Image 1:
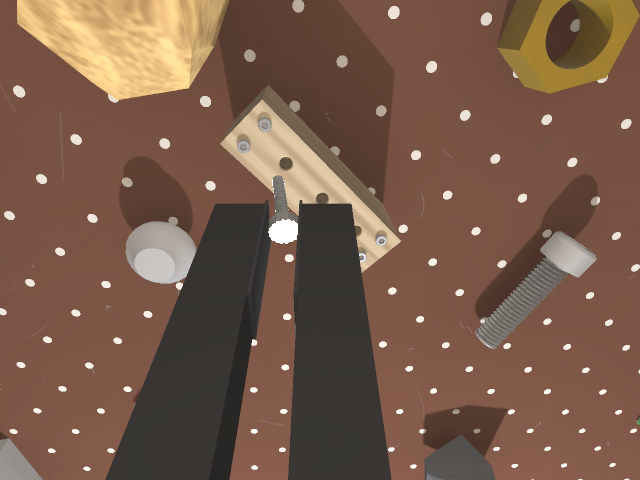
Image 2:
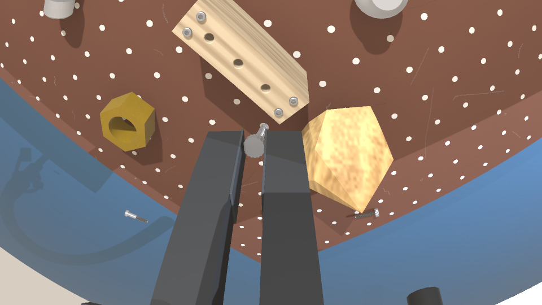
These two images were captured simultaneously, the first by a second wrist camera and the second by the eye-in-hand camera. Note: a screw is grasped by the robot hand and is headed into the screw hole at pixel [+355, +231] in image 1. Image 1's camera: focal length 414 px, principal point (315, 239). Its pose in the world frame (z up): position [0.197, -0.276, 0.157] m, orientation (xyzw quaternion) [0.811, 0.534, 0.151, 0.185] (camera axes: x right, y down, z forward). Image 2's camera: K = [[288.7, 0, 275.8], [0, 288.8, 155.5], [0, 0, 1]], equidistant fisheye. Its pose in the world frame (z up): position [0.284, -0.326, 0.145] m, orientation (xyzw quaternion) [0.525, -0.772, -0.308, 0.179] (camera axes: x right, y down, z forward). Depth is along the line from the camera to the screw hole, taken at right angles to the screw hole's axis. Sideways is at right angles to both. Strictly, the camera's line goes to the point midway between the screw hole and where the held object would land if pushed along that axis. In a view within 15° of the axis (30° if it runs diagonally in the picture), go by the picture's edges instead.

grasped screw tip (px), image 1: (277, 179)
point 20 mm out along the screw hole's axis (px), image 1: (364, 261)
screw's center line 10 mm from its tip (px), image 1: (281, 204)
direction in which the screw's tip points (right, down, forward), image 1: [-0.14, -0.69, 0.71]
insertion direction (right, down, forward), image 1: [-0.05, -0.46, 0.89]
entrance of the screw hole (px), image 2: (208, 38)
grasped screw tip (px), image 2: (265, 126)
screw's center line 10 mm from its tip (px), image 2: (259, 136)
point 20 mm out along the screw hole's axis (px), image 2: (194, 56)
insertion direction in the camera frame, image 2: [0.05, -0.66, 0.75]
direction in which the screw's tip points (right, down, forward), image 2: [0.14, -0.42, 0.89]
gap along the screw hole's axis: 24.1 mm
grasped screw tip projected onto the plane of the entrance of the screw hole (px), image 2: (269, 95)
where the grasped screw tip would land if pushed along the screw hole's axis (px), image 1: (280, 153)
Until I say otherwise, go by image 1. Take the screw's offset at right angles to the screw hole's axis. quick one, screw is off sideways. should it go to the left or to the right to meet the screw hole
to the right
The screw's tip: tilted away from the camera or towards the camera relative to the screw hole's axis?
towards
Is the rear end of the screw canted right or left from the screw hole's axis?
right
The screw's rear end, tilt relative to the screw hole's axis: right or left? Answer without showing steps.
right
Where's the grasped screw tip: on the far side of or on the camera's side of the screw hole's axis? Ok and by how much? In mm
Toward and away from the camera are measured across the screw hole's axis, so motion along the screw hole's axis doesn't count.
30.5 mm to the camera's side
